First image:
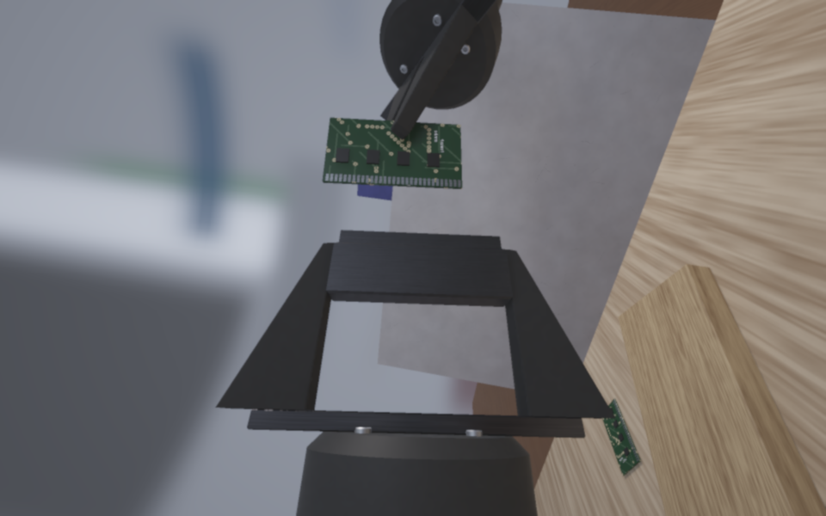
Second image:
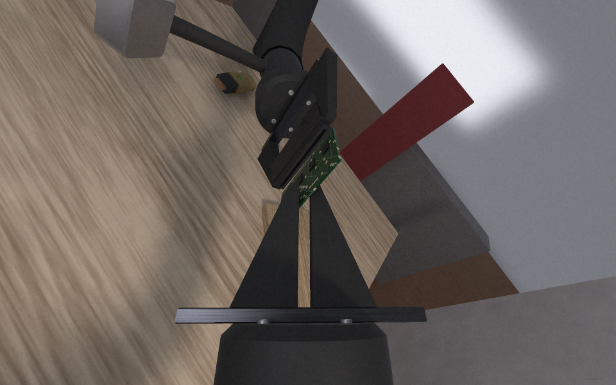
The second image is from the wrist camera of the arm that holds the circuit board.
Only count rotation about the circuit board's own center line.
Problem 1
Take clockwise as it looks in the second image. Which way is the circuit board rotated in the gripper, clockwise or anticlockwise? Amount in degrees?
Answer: 29° clockwise
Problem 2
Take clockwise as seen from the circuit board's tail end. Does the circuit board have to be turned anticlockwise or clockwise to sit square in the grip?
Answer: anticlockwise
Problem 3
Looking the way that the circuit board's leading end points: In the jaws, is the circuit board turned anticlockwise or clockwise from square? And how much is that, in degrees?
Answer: 29° clockwise
